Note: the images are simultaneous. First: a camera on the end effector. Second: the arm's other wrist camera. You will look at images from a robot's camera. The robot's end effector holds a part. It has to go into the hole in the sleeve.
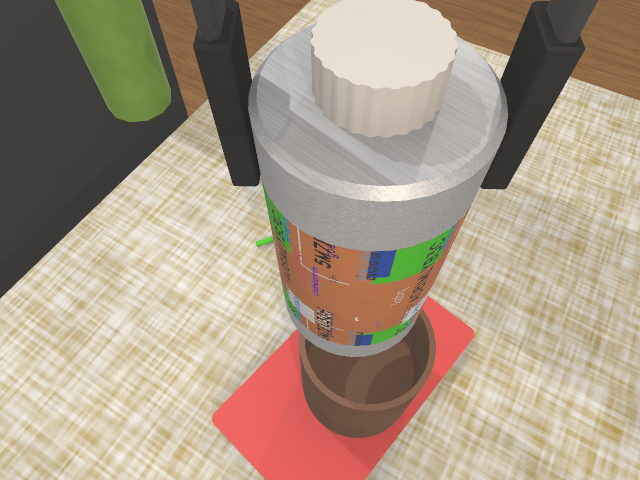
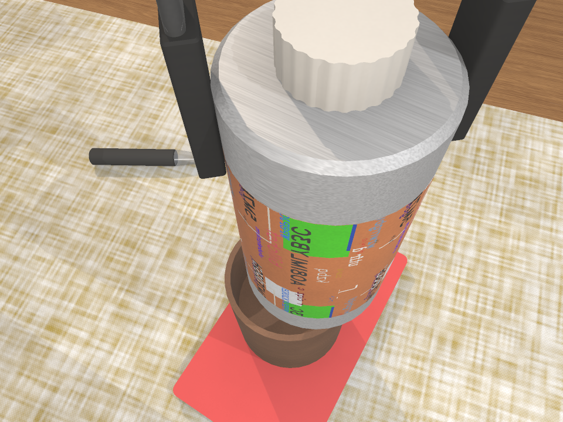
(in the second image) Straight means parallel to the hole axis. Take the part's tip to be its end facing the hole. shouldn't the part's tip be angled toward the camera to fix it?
no
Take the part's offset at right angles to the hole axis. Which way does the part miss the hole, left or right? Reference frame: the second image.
right
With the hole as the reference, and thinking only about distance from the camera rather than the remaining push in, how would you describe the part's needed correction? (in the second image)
Further from the camera
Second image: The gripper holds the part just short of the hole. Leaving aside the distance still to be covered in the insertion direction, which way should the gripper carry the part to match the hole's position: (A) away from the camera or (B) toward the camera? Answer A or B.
A
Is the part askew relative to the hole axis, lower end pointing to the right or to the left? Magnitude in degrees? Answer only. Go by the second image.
1° left
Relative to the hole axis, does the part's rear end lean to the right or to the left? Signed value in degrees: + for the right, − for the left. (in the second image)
+1
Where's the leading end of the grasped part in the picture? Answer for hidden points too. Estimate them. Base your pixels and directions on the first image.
(352, 291)
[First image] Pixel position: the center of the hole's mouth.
(367, 339)
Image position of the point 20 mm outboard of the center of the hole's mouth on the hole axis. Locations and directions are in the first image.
(371, 322)
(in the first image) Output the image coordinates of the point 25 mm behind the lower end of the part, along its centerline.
(355, 263)
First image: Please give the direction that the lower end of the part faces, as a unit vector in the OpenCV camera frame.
[0.01, 0.50, 0.87]
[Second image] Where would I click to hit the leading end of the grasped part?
(313, 263)
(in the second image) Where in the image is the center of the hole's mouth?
(289, 274)
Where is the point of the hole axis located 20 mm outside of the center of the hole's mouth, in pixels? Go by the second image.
(289, 258)
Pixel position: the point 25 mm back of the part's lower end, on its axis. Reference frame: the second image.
(317, 235)
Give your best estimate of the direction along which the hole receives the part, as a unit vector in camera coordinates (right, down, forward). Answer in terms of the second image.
[0.02, 0.47, 0.88]
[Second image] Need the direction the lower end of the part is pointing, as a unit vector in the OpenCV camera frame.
[0.01, 0.50, 0.87]
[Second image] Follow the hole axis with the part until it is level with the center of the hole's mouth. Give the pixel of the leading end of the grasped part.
(311, 289)
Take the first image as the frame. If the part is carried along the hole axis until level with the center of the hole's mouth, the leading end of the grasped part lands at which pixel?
(347, 321)
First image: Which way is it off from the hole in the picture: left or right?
Left
